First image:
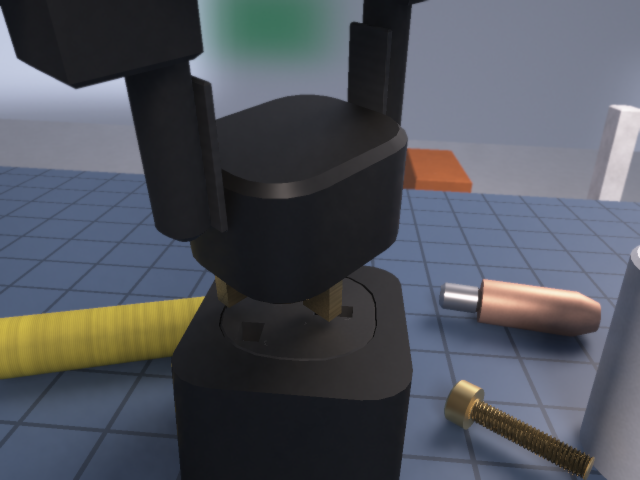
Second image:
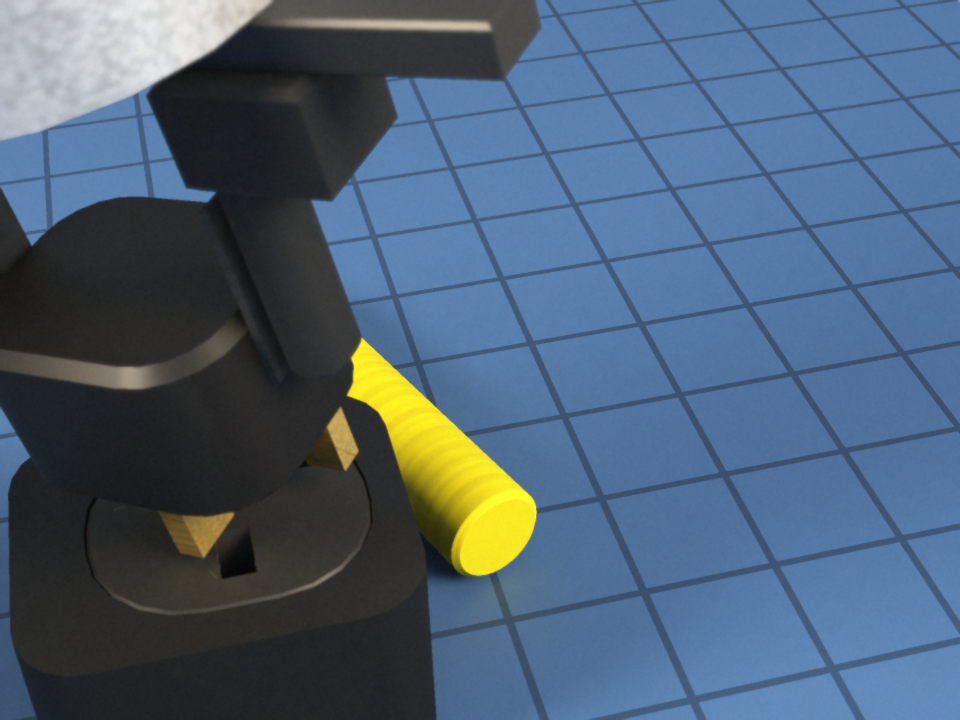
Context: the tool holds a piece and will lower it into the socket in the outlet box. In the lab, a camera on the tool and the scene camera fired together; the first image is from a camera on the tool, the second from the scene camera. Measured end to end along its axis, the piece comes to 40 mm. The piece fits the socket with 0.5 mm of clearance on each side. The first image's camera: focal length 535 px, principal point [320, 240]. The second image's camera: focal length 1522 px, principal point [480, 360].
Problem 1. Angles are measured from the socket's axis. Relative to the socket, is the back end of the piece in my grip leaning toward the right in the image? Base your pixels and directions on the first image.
No

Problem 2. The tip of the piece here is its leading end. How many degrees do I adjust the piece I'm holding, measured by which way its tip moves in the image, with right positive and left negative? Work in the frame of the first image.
-2°

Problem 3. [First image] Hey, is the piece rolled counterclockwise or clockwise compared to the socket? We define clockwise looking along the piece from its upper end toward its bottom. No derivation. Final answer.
Clockwise

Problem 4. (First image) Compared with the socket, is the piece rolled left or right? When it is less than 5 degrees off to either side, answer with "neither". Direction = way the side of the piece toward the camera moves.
Left

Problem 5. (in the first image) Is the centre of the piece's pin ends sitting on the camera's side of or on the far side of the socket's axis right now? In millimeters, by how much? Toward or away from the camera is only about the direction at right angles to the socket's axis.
Far side, 1.6 mm

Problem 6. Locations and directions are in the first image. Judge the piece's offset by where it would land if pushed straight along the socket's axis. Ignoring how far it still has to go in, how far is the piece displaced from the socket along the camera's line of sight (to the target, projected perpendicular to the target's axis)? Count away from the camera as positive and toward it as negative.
+1.6 mm

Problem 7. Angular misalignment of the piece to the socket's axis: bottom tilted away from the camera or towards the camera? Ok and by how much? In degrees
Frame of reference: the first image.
Away, 12 degrees

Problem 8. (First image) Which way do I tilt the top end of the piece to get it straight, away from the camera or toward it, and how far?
Away from the camera, 12 degrees
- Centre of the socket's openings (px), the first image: [300, 308]
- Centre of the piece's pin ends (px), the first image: [298, 295]
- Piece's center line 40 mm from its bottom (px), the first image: [293, 132]
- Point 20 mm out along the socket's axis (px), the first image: [302, 227]
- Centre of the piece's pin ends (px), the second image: [236, 496]
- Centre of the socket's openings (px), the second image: [228, 515]
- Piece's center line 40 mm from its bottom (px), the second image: [129, 276]
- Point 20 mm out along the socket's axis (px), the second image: [209, 407]
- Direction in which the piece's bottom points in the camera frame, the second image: [0.23, 0.74, 0.63]
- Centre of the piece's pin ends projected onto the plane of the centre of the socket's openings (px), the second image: [238, 509]
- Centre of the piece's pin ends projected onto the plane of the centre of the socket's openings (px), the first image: [298, 304]
